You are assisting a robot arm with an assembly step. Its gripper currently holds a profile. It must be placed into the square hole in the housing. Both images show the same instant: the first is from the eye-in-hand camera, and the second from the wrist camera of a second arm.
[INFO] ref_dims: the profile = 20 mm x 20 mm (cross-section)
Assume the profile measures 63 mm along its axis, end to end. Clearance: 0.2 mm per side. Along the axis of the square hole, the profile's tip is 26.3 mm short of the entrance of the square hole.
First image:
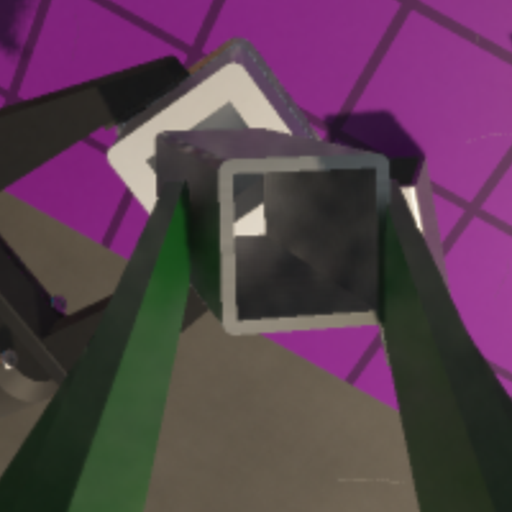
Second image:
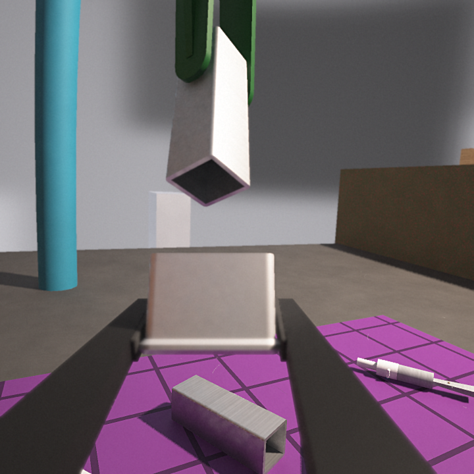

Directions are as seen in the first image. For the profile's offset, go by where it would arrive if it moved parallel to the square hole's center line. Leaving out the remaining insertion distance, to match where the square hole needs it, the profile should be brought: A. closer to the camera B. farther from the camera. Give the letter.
B
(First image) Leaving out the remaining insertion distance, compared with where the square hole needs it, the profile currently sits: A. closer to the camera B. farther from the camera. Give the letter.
A
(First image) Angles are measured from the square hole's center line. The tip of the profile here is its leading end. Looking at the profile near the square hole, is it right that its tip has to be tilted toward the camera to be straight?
Yes
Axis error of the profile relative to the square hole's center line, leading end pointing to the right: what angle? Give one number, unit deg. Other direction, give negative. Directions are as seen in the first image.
-11
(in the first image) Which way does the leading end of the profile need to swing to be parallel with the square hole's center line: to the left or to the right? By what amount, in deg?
11° right
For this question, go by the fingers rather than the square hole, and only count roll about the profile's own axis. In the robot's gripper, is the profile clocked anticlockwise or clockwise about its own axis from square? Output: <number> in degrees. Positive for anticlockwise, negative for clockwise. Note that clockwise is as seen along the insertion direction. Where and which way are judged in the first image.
1
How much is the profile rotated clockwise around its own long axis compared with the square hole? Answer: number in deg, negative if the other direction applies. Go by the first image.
36
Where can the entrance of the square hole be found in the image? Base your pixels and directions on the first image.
(218, 172)
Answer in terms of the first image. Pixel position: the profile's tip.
(215, 188)
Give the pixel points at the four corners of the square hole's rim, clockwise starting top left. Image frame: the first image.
(145, 160), (229, 100), (291, 184), (207, 241)
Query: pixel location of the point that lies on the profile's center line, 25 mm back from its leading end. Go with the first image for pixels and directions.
(243, 205)
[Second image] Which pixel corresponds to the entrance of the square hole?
(215, 262)
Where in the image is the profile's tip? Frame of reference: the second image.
(208, 183)
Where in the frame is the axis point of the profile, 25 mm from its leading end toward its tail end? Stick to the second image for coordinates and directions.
(210, 127)
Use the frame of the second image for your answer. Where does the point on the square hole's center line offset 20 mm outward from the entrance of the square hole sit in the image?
(216, 198)
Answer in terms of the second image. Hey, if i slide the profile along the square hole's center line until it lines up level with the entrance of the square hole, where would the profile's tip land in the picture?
(206, 264)
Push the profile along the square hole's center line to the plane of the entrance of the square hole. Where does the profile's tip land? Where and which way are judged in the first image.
(223, 150)
